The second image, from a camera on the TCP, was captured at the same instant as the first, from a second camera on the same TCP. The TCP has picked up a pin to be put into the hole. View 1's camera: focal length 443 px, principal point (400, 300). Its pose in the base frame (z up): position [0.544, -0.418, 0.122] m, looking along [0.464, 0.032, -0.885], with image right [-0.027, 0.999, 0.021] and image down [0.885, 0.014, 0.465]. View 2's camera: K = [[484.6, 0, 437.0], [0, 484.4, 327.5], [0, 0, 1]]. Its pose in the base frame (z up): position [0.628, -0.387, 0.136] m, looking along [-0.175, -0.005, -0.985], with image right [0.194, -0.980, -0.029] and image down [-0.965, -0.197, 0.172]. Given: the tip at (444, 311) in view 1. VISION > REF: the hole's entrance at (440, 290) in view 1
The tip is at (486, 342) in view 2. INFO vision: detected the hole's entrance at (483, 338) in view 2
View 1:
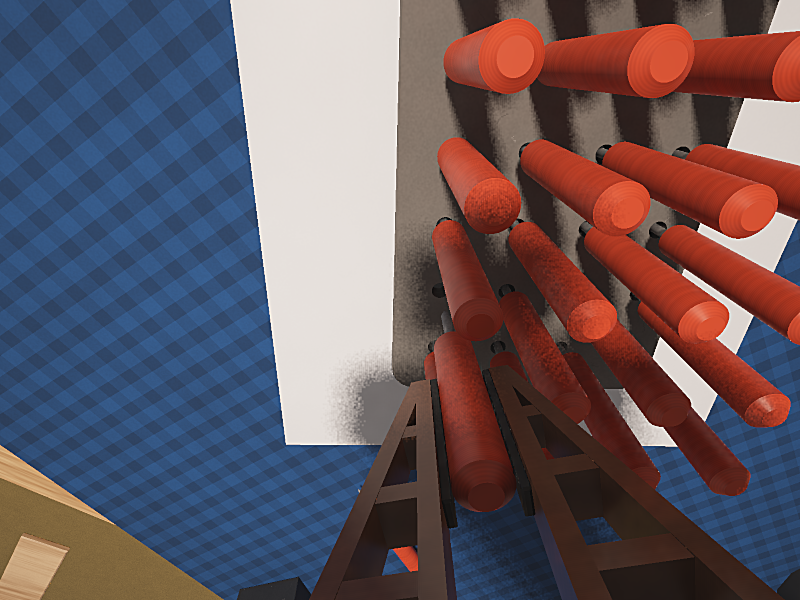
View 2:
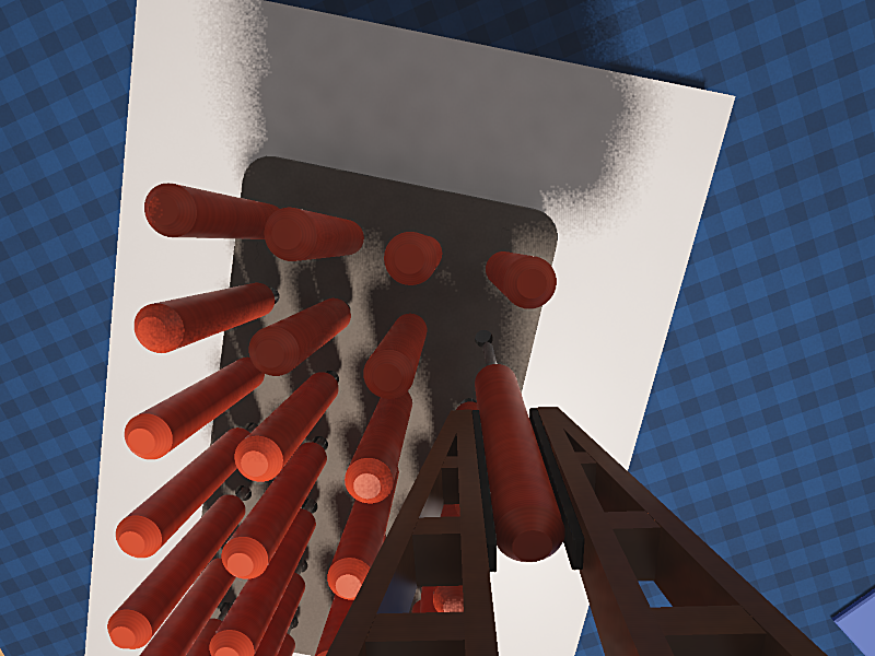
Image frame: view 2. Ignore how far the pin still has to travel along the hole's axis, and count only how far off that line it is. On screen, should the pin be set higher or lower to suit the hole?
lower
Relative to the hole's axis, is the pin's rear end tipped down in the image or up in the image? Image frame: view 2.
down
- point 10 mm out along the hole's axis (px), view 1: (443, 306)
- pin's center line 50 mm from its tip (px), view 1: (467, 411)
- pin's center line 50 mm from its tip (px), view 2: (511, 451)
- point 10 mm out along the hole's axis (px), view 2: (486, 346)
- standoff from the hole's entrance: 10.8 mm
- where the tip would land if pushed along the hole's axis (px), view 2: (483, 334)
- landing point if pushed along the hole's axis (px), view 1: (440, 294)
